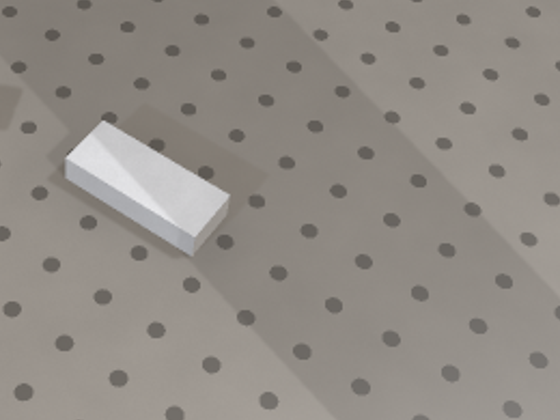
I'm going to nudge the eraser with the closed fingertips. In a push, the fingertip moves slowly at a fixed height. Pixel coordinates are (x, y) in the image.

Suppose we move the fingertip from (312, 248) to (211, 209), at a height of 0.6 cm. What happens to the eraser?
It slides along with almost no turn.
